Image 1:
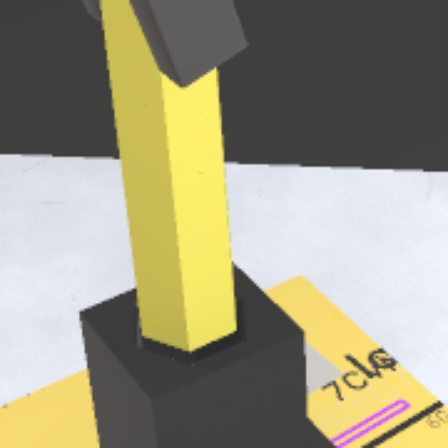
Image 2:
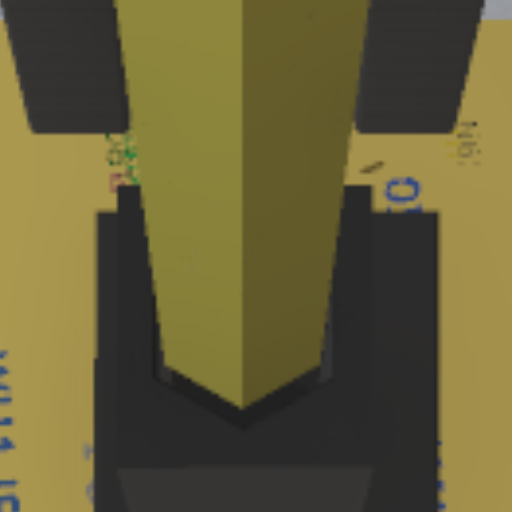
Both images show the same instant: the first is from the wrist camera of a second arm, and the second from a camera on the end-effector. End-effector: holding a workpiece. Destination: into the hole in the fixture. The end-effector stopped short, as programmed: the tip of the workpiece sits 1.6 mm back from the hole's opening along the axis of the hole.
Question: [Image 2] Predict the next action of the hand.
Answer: It's lined up and straight, so guide it straight in.
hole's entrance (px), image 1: [189, 321]
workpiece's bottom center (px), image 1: [189, 315]
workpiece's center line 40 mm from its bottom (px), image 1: [170, 132]
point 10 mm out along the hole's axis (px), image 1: [185, 278]
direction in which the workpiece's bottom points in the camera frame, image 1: [0.10, 0.85, 0.52]
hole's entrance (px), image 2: [245, 325]
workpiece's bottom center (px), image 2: [242, 319]
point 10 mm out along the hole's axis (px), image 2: [244, 293]
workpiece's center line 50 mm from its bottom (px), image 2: [242, 114]
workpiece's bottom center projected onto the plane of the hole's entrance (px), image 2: [242, 324]
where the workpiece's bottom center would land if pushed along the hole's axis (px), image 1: [189, 322]
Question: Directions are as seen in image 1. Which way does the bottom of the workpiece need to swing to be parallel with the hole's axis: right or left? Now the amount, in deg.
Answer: 0 degrees
